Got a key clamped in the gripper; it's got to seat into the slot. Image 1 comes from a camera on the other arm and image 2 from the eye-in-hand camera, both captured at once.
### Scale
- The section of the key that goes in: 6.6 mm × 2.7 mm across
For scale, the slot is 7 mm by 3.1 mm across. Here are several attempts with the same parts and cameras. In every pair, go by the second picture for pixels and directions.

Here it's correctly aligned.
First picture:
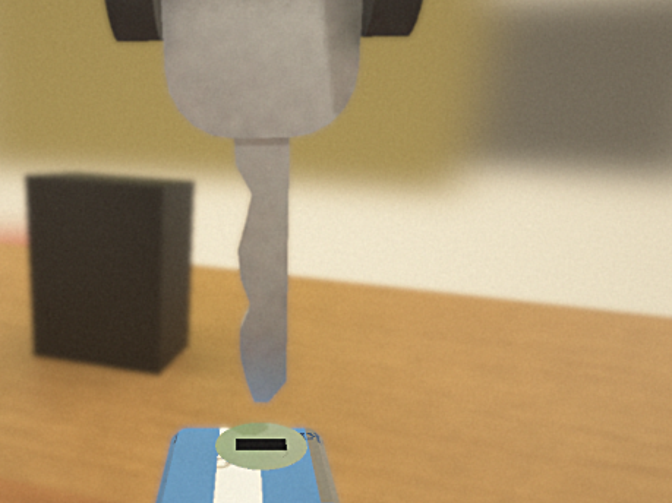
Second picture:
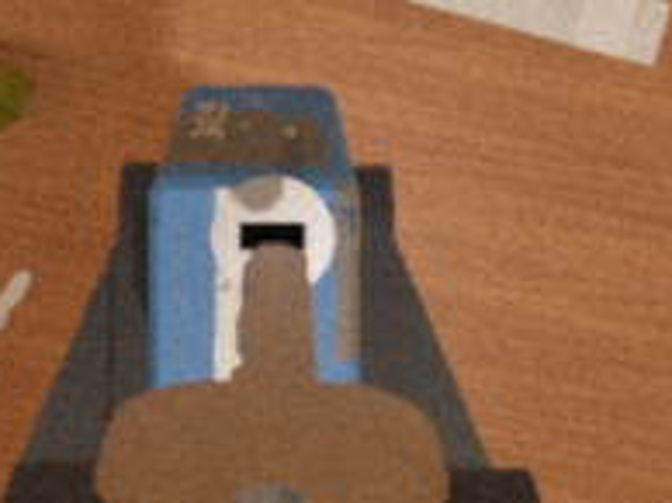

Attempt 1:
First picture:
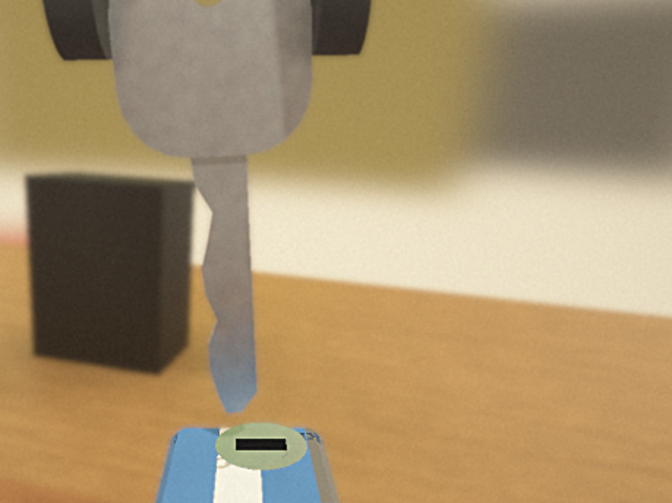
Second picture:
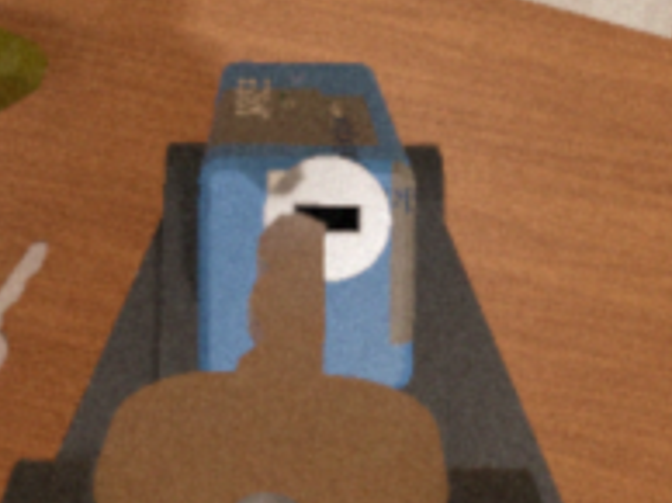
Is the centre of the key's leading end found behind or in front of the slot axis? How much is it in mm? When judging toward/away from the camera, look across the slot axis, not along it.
1.1 mm in front
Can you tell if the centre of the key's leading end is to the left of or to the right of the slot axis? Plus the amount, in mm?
3.6 mm left
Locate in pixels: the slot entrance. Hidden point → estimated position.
(326, 218)

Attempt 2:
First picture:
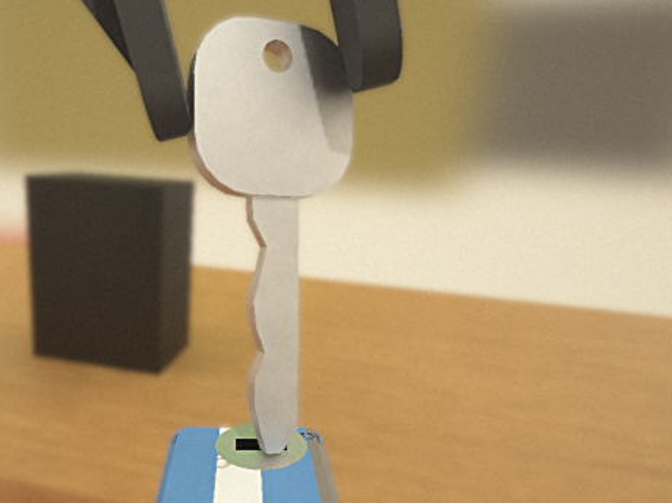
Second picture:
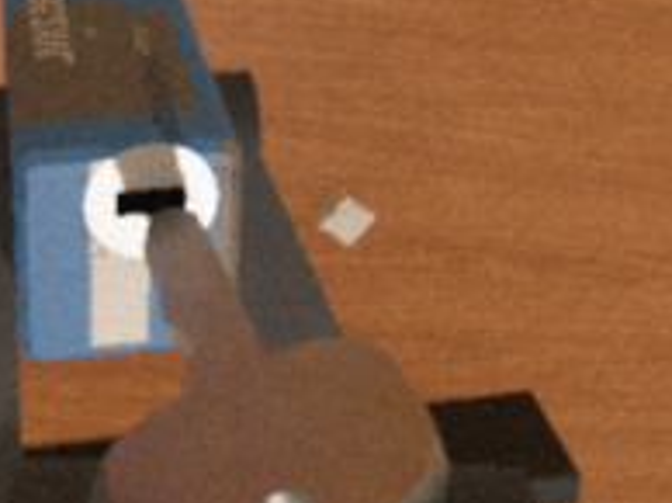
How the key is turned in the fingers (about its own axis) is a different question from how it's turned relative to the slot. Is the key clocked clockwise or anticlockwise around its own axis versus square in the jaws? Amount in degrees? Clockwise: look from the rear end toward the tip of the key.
21° anticlockwise
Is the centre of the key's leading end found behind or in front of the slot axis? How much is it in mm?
2.6 mm behind
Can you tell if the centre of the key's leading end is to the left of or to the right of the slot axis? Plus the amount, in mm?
0.7 mm right
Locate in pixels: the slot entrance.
(151, 201)

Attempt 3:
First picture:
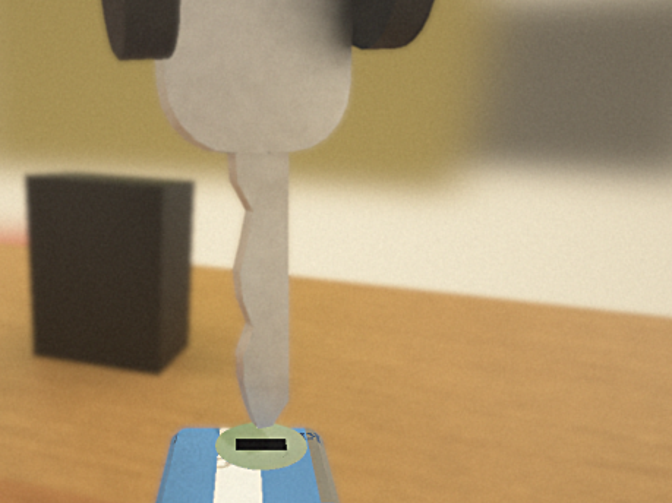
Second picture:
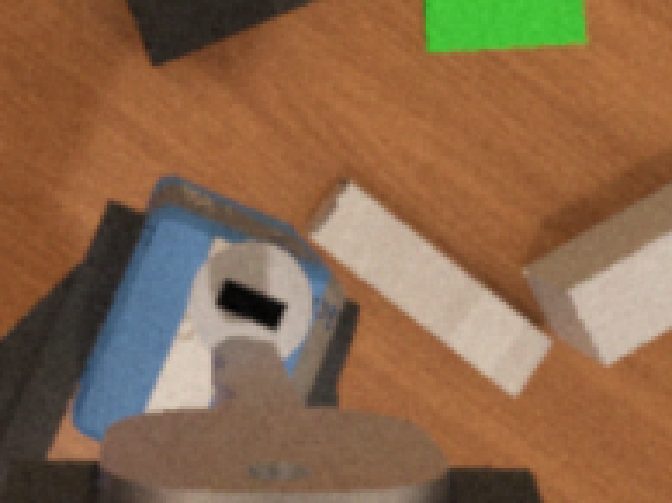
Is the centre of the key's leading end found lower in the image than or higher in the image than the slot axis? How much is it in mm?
3.5 mm lower
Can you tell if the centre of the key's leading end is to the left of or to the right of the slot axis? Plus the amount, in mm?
1.6 mm left
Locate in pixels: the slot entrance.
(250, 304)

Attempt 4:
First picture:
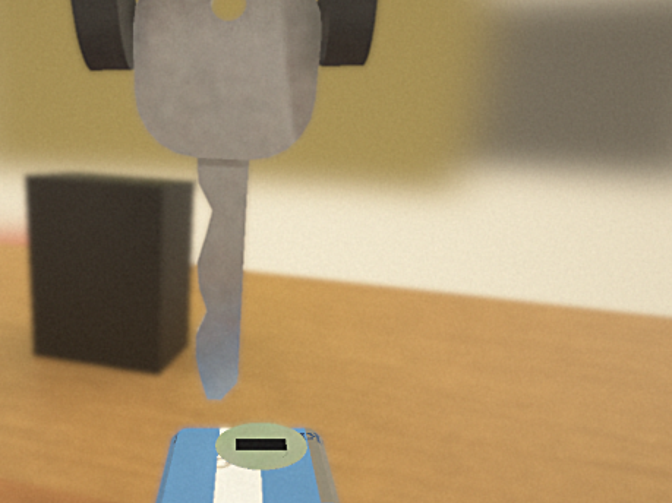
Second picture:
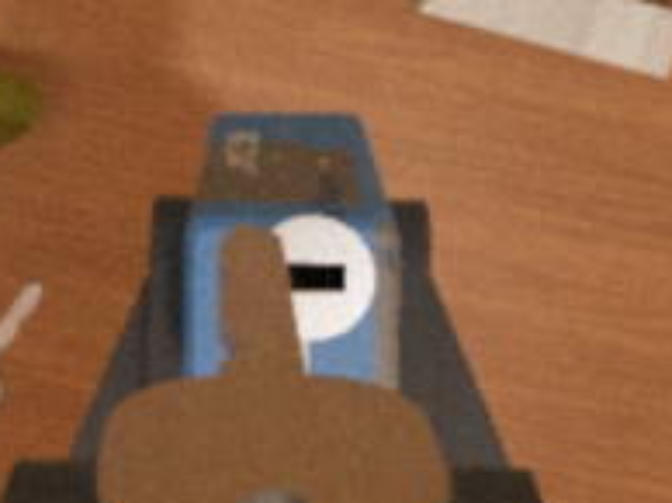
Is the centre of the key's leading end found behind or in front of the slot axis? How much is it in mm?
5.5 mm in front
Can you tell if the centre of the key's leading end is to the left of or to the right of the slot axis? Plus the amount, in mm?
6.5 mm left
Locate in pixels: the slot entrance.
(311, 277)

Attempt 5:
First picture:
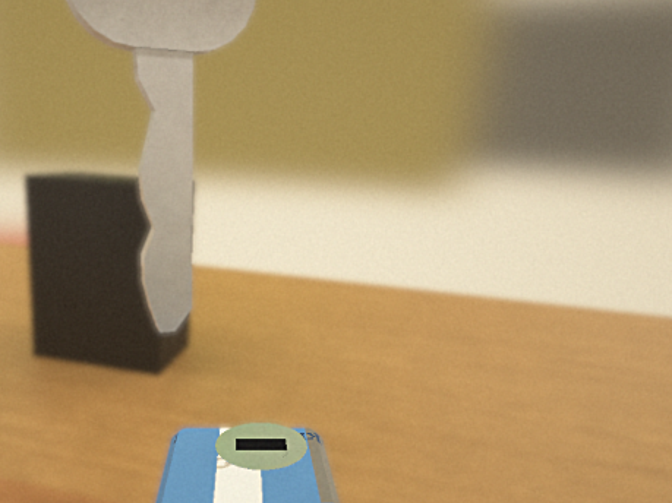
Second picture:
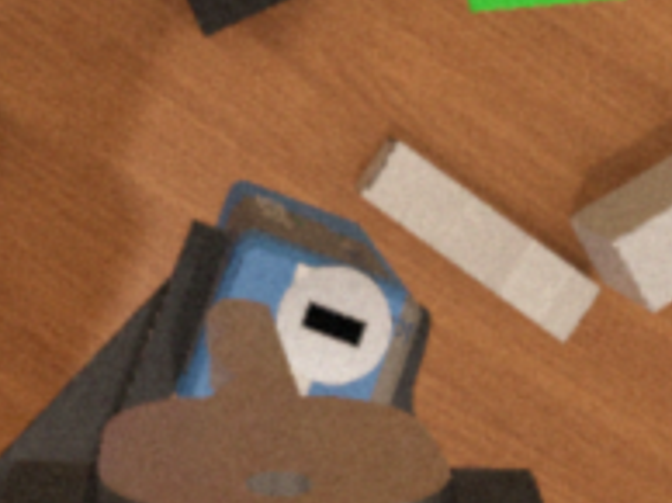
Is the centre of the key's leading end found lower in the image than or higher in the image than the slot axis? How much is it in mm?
5.0 mm higher
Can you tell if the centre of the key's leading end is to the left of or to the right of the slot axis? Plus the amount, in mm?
11.4 mm left
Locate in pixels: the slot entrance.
(333, 324)
